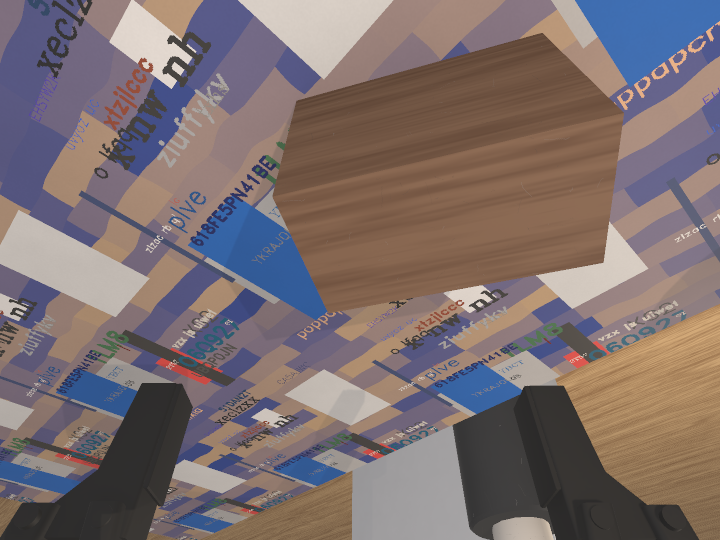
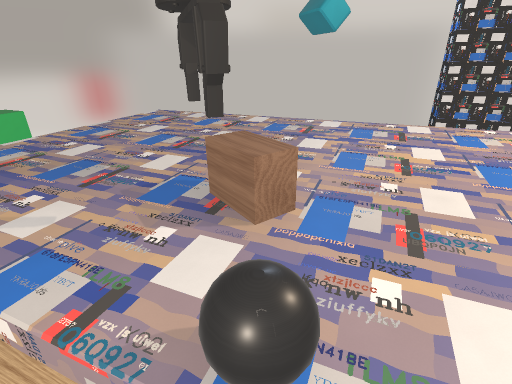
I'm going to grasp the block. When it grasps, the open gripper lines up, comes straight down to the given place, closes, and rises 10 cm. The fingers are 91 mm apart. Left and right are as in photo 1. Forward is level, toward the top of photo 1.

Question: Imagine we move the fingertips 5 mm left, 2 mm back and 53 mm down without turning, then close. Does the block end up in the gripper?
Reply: No

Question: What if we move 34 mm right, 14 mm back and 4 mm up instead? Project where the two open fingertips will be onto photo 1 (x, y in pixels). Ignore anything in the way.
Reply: (314, 433) and (627, 435)

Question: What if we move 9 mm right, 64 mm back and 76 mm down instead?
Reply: (282, 329) and (465, 330)
